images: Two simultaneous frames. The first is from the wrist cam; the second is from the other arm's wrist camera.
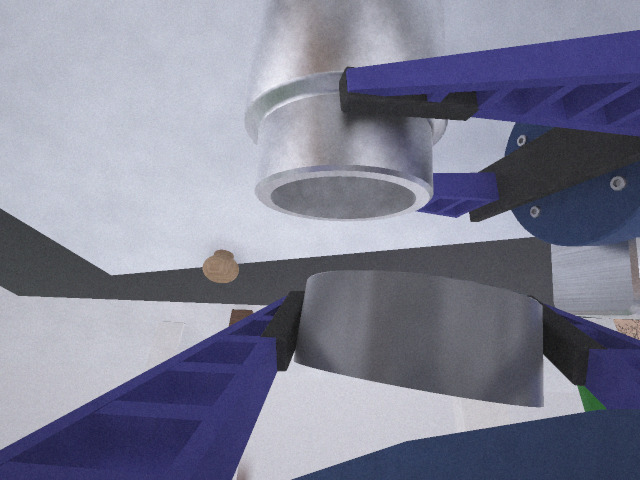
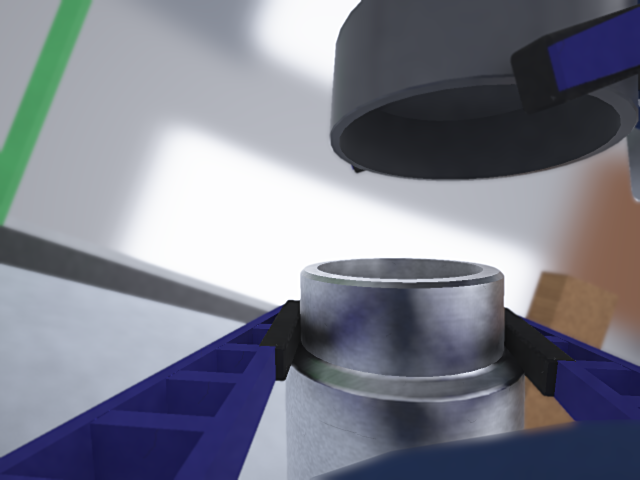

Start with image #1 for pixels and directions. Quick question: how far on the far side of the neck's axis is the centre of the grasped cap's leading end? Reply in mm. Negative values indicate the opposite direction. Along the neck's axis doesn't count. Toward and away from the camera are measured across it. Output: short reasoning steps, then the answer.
Image #1: leading end at (414, 297), neck at (342, 201)
Image #2: leading end at (461, 147), neck at (396, 266)
Let g be the gap along the axis, d the offset away from image #1's camera, and s the offset to the right in image #1
s ≈ 21.2 mm
In image #1 it looks 26.0 mm out along the axis: 0.96 g + 0.28 d - 0.03 s = 26.0
In image #2 it looks 14.6 mm across the axis (right is positive): -0.88 d + 0.48 s = 14.6
Solving: g = 29.2 mm, d = -5.0 mm
Answer: -5.0

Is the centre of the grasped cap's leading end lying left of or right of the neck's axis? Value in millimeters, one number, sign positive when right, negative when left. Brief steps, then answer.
Leading end at (414, 297), neck at (342, 201)
Gap along the axis ≈ 29.2 mm
Pushed straight on, it lands at (413, 195)
Its miss has a component of 70.8 px right
Scale that way ≈ 3.34 px/mm
Offset = 70.8 / 3.34 = 21.2 mm
Answer: 21.2

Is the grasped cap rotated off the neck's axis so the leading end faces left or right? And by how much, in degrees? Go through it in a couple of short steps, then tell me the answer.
Leading end at (414, 297)
20 mm back along its center line: (408, 373)
If it were straight, that would be at (415, 373)
The difference has a component of 8.5 px left
At about 3.9 px/mm, that's 8.5 / 3.9 = 2.2 mm
Its tail end leans asin(2.2 / 20) = 6° that way, so its leading end points right
Answer: 6 degrees right

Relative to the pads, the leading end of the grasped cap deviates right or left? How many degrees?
7 degrees right

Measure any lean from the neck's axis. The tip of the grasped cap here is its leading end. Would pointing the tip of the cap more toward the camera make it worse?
No

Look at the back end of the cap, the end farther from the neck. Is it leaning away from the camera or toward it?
Toward it
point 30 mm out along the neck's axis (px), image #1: (340, 298)
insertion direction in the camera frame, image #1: [0.03, -0.98, 0.18]
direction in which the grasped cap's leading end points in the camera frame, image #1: [0.16, -0.95, 0.28]
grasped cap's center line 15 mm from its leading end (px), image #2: (463, 84)
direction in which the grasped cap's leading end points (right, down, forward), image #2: [-0.07, 0.99, -0.08]
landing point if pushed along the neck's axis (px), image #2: (460, 275)

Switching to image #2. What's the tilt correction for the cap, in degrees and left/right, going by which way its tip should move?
2° right

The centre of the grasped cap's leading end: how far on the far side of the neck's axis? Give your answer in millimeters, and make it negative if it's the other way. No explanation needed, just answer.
-15.0

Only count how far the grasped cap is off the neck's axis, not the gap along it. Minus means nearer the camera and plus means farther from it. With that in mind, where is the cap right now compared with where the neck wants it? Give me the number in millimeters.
-15.0 mm
